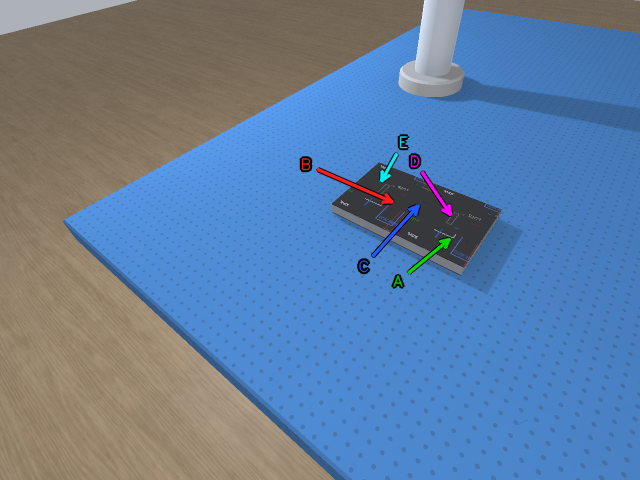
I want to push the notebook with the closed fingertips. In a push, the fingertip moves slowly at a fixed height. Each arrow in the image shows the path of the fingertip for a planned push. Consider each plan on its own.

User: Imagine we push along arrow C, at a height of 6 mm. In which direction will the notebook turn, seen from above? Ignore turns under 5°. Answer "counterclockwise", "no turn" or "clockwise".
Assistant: no turn

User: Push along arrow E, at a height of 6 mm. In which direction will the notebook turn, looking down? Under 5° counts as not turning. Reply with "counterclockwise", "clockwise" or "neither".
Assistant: counterclockwise

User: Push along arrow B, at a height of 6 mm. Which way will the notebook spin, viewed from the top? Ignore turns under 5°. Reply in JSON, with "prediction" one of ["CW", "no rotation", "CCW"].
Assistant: {"prediction": "no rotation"}
